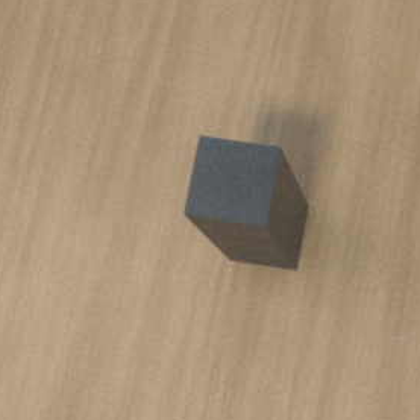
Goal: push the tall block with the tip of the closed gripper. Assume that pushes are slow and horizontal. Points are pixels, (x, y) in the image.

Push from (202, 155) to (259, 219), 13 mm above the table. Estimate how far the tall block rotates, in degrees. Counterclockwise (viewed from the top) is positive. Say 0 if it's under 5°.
-10
